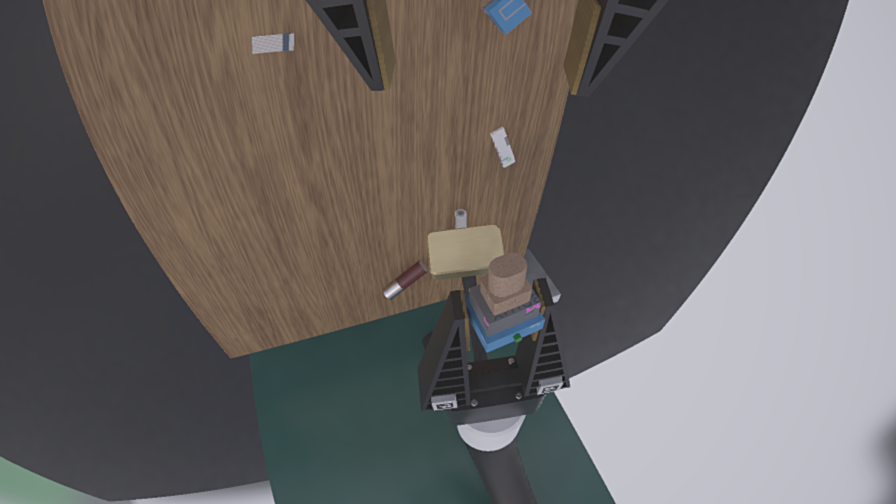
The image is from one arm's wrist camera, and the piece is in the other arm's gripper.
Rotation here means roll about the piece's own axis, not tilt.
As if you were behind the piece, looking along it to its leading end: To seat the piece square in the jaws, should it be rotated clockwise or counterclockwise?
Counterclockwise
